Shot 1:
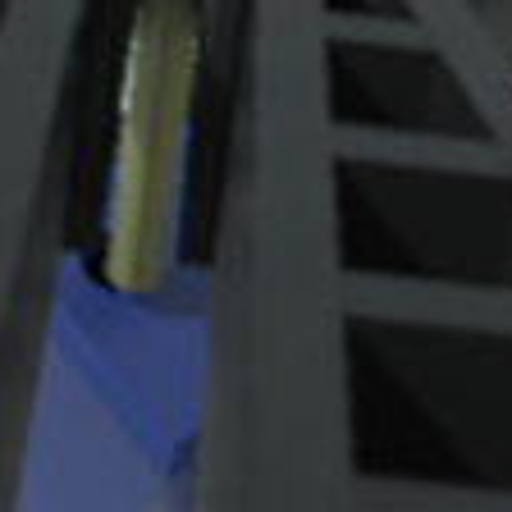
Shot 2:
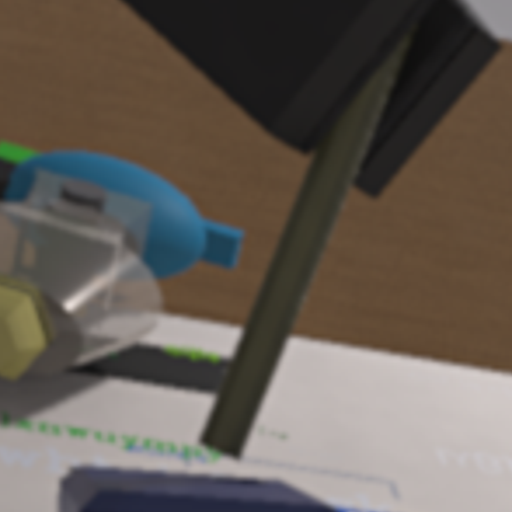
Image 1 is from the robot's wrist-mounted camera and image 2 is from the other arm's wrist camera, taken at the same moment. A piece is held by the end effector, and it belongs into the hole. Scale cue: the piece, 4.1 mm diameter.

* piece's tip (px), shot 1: [135, 270]
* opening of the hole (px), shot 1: [111, 260]
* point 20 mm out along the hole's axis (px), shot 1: [186, 139]
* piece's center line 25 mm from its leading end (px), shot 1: [165, 34]
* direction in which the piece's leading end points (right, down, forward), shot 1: [-0.14, 0.74, 0.66]
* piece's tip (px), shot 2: [218, 452]
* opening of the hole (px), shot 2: [240, 481]
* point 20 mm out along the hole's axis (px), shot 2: [258, 248]
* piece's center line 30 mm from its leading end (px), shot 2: [349, 125]
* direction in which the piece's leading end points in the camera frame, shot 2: [-0.38, 0.91, 0.16]
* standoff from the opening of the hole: 2.4 mm
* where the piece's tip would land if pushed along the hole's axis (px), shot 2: [216, 479]
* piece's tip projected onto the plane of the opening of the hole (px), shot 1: [127, 283]
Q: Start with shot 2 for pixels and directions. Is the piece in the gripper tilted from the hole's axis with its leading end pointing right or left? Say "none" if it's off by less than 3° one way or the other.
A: left
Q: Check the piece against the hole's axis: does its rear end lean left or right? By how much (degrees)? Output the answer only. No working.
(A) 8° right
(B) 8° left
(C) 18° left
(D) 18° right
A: D
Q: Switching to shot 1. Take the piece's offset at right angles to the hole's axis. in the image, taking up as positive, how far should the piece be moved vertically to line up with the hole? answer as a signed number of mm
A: +1.7 mm
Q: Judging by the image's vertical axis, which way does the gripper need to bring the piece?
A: Up
